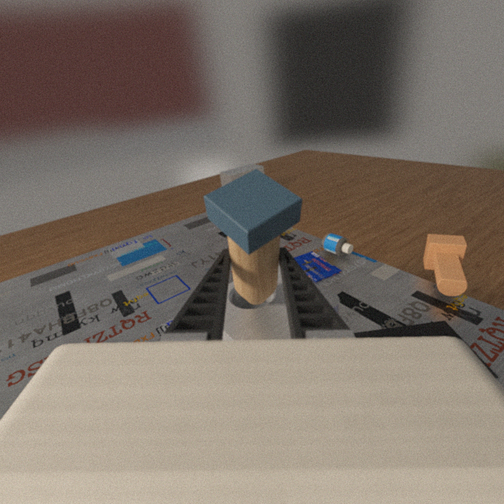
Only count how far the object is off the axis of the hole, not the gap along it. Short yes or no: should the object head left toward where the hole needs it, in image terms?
Yes
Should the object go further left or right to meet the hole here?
left
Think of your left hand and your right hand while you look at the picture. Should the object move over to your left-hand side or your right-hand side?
It should move over to the left-hand side.
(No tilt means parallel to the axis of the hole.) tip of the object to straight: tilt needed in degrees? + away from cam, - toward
-21°
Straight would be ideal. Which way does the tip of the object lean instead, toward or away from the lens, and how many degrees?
Away from the lens, 21°
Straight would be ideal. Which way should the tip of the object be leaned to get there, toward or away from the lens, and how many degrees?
Toward the lens, 21°
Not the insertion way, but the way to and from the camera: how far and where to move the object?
7.6 mm farther from the camera
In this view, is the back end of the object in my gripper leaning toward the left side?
No
